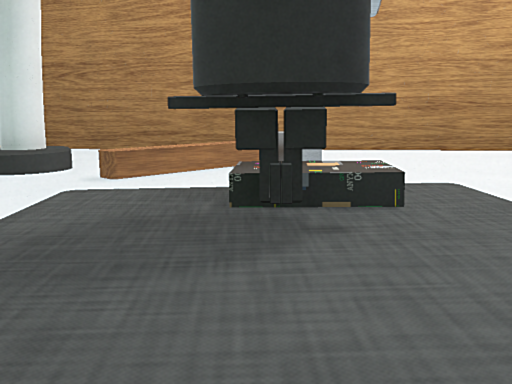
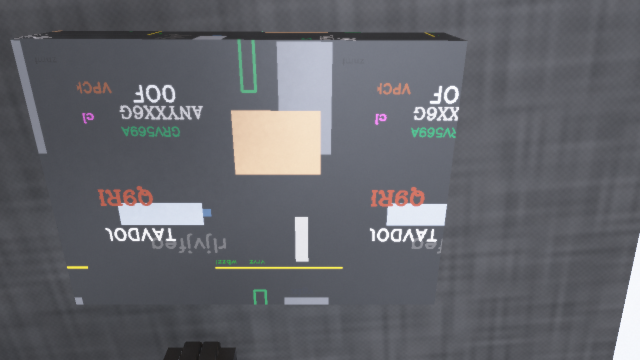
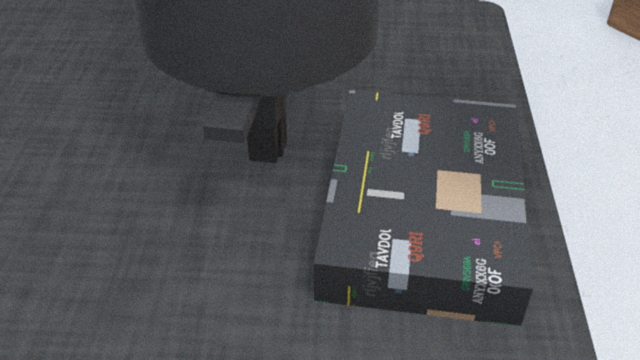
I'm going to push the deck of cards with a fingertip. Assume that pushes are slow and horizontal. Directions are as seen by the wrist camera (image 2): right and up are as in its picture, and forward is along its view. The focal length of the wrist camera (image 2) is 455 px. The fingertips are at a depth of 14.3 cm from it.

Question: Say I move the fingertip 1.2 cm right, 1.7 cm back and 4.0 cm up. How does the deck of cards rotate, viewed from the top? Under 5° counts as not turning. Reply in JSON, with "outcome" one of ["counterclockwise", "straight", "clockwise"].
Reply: {"outcome": "straight"}
